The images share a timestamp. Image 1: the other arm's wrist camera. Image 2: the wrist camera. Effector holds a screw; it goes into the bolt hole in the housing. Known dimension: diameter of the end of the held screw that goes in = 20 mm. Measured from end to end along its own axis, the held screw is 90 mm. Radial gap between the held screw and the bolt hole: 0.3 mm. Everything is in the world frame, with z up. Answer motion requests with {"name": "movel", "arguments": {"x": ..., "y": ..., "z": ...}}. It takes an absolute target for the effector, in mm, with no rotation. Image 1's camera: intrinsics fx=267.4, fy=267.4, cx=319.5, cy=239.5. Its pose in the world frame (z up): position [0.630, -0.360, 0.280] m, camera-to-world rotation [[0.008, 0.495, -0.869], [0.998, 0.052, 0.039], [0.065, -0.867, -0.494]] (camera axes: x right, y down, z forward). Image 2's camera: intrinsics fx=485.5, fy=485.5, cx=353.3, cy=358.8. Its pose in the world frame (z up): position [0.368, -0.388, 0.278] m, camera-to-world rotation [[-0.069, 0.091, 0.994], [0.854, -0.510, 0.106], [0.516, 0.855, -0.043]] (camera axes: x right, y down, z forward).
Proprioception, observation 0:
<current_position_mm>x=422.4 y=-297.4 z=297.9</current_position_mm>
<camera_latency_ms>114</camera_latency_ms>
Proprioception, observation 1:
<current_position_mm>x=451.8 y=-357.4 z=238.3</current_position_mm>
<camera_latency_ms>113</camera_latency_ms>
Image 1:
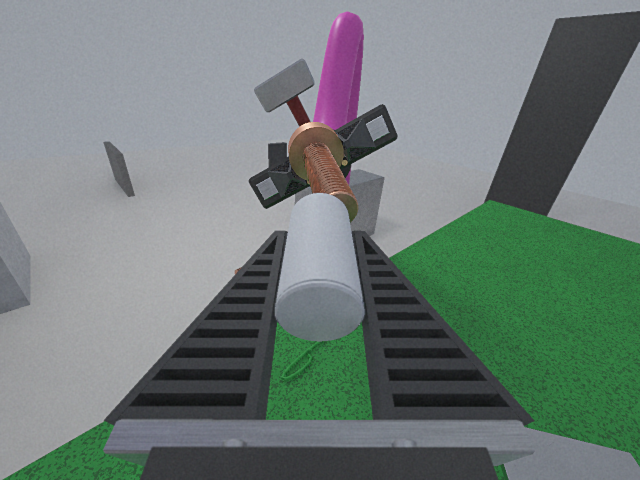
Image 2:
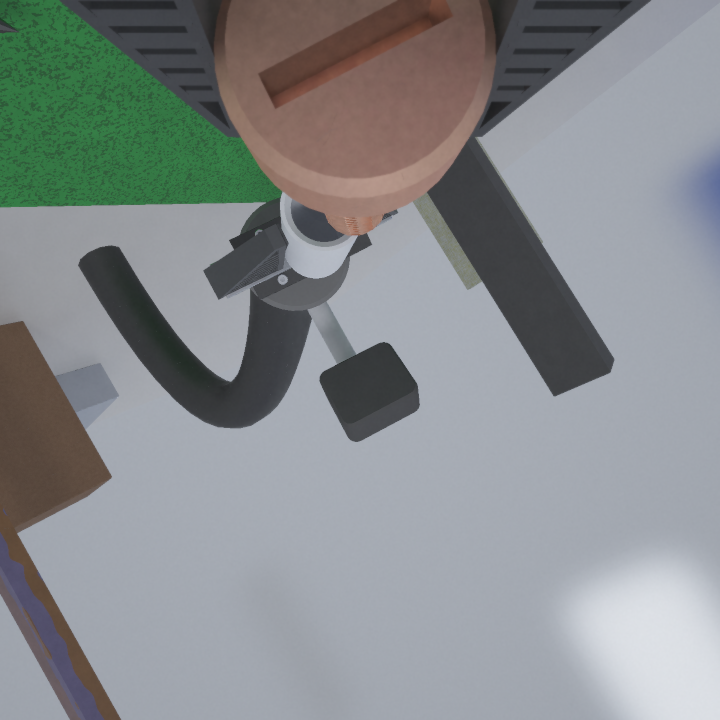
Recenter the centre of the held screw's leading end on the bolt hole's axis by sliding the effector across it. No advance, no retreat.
{"name": "movel", "arguments": {"x": 451.3, "y": -366.0, "z": 234.2}}
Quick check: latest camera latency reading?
113 ms
